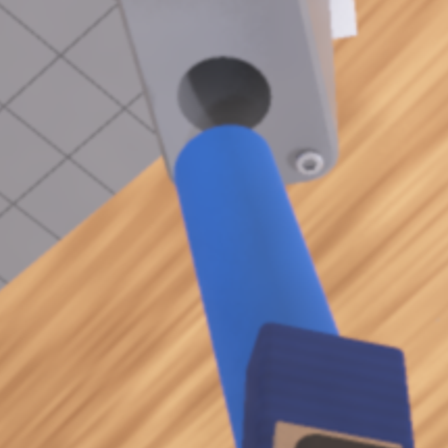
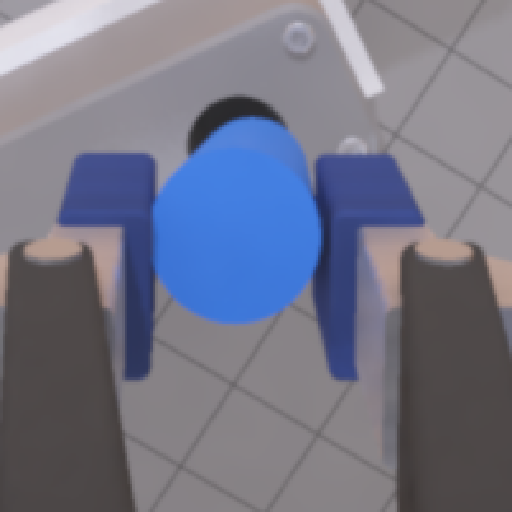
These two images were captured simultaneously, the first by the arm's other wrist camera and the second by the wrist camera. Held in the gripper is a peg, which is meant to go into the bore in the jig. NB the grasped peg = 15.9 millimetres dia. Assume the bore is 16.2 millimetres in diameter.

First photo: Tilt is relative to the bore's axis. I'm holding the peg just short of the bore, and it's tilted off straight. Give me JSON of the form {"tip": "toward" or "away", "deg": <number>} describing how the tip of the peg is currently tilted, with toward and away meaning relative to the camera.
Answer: {"tip": "away", "deg": 2.1}

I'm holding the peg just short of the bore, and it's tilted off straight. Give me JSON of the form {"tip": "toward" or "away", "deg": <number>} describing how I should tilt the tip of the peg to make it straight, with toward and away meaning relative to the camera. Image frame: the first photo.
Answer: {"tip": "toward", "deg": 2.1}

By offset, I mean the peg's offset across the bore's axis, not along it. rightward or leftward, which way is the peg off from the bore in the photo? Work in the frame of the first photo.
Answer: rightward

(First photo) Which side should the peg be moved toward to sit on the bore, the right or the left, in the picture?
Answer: left

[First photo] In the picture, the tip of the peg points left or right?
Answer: left

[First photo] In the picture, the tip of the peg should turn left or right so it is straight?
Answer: right

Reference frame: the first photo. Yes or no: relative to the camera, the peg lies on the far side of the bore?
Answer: Yes

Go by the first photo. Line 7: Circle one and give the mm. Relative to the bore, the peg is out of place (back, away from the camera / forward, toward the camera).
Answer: Back, away from the camera, 1.5 mm
